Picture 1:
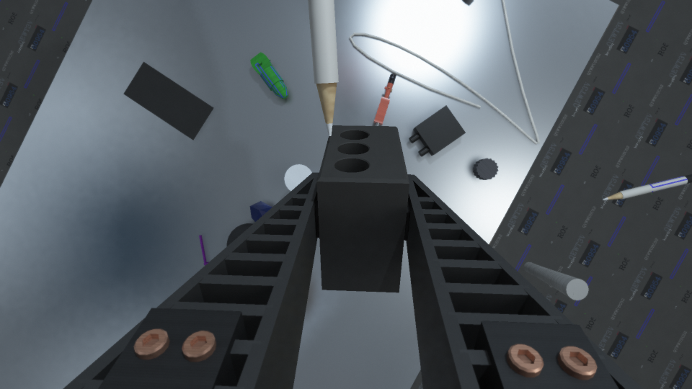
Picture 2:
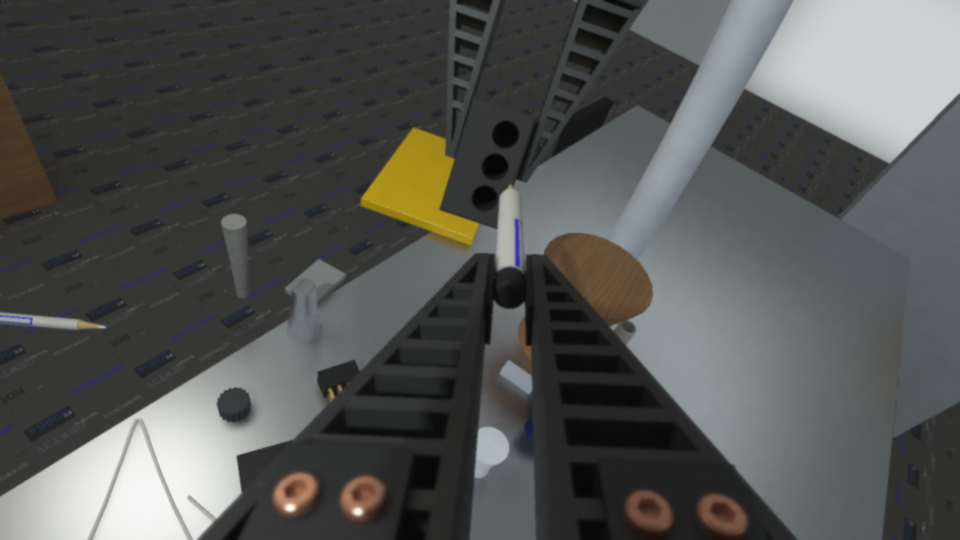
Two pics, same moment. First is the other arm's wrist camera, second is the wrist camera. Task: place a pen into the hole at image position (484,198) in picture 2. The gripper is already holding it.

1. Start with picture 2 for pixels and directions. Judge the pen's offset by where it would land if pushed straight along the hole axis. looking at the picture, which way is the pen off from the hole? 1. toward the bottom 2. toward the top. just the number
2
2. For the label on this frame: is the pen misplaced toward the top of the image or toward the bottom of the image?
Top
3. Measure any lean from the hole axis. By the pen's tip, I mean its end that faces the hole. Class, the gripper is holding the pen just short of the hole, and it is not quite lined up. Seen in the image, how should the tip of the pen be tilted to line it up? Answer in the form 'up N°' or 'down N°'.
down 11°
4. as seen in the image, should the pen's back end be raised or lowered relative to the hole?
it should be raised.
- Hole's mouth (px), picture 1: (354, 134)
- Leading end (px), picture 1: (330, 136)
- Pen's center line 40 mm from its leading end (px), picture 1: (322, 18)
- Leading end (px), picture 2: (510, 185)
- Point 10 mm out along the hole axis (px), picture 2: (483, 201)
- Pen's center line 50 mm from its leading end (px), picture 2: (510, 227)
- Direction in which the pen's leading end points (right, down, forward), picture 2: [0.06, -0.44, 0.90]
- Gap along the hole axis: 0.25 cm
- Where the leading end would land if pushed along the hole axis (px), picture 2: (510, 185)
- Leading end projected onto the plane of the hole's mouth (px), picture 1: (330, 142)
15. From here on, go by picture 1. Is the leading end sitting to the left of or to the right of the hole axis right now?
Left
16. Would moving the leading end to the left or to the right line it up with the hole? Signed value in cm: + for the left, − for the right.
-0.95
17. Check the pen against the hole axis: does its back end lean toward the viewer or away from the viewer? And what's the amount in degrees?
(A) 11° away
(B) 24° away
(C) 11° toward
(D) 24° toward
A
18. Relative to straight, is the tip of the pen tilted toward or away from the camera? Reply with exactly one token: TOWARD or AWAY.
TOWARD
